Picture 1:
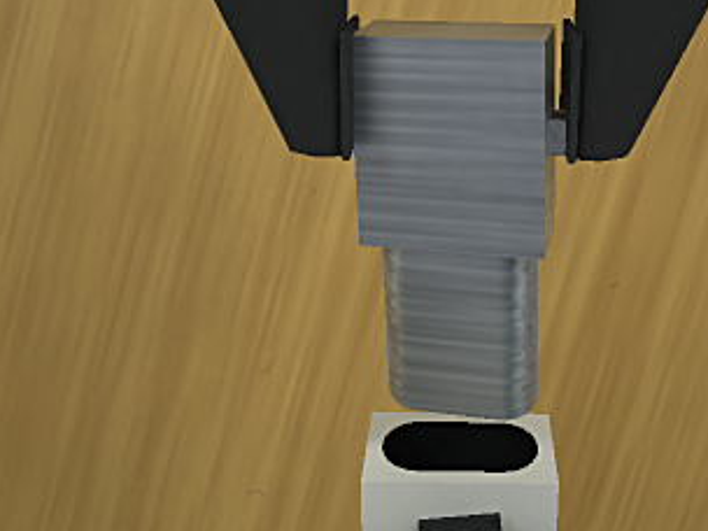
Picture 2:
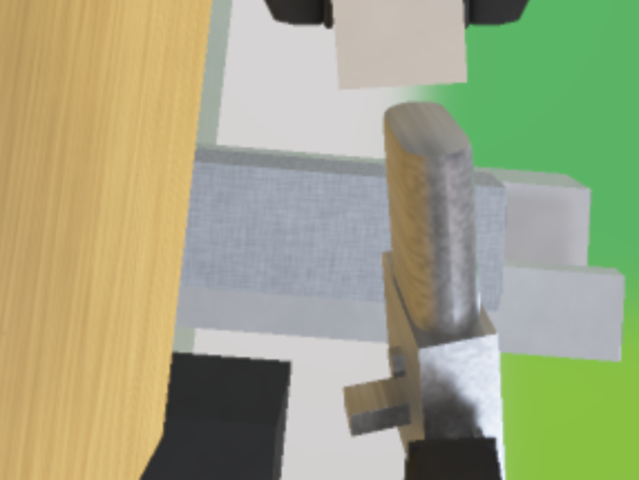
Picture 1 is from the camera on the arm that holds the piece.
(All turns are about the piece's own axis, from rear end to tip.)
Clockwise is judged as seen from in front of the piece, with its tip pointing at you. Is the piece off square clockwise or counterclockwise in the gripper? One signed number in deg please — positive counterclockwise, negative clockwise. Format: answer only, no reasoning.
12

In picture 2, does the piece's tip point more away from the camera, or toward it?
Toward

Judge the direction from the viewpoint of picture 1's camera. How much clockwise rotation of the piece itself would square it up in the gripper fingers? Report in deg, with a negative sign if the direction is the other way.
-12
